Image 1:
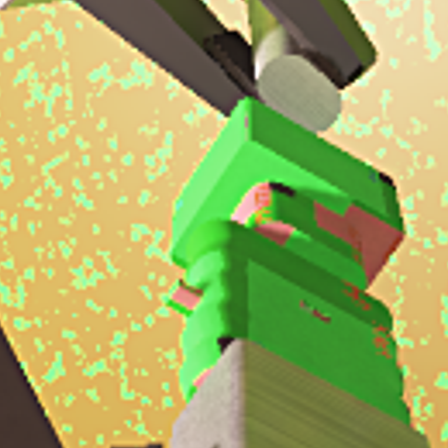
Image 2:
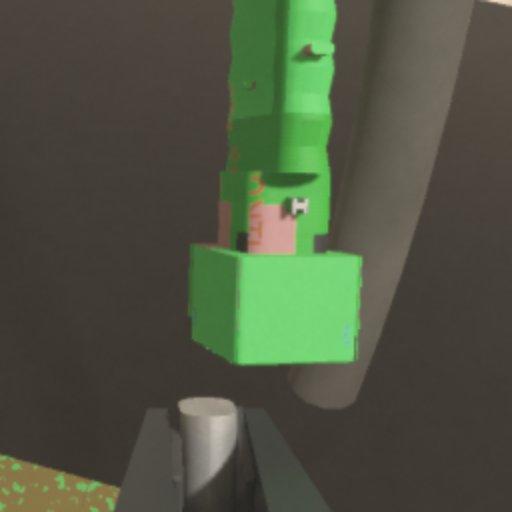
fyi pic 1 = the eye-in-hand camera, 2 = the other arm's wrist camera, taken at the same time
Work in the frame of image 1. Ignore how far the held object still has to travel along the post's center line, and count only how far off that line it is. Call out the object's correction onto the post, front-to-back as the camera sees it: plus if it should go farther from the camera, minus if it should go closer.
-10.7 mm
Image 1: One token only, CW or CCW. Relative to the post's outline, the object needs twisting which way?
CW
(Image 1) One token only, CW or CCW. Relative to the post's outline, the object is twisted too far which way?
CCW
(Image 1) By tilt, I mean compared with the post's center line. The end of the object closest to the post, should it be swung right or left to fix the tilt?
It should be swung left.
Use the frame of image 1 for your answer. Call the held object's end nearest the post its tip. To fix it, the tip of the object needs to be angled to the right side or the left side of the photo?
It needs to be angled to the left side.
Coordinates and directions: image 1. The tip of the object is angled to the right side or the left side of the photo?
It is angled to the right side.
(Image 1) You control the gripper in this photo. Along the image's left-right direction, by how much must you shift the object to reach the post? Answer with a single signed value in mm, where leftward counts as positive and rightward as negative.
-4.4 mm
